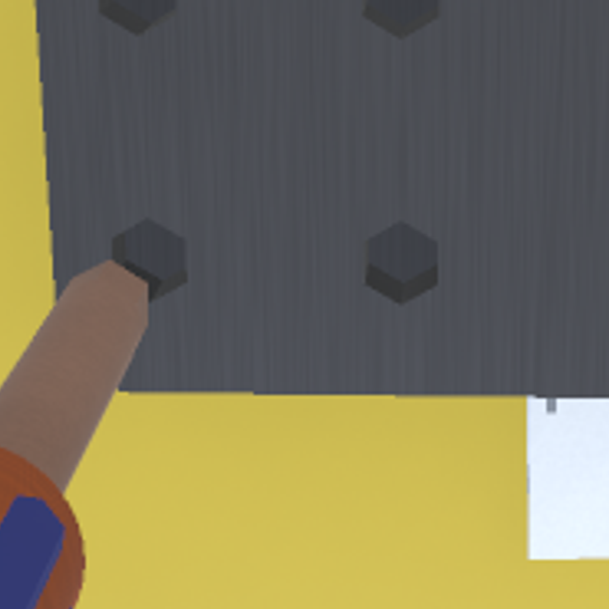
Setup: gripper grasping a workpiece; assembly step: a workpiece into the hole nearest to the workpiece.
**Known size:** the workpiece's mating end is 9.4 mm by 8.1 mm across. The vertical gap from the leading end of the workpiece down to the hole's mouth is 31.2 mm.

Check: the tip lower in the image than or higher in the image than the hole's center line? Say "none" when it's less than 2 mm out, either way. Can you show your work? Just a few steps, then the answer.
Tip at x=110, y=301, hole at x=149, y=260
Gap along the axis ≈ 31.2 mm
Pushed straight in, it lands at x=147, y=236
Its miss has a component of 23.7 px up in the image
Scale that way ≈ 8.32 px/mm
Offset = 23.7 / 8.32 = 2.8 mm
Answer: higher
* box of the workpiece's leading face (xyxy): [78, 266, 143, 335]
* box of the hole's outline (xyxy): [111, 220, 187, 300]
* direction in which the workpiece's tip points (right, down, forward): [0.01, -0.43, 0.90]
